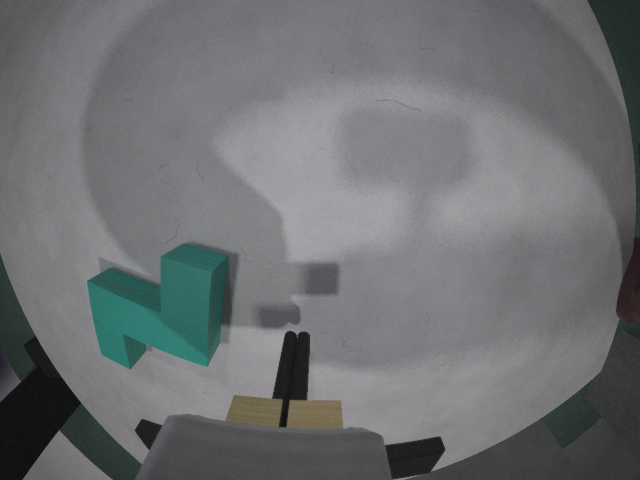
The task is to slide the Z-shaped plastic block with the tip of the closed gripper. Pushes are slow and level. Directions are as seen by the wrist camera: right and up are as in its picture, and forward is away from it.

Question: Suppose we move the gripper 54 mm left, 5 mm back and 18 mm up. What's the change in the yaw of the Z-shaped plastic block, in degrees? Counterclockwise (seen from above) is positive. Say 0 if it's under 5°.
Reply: 12
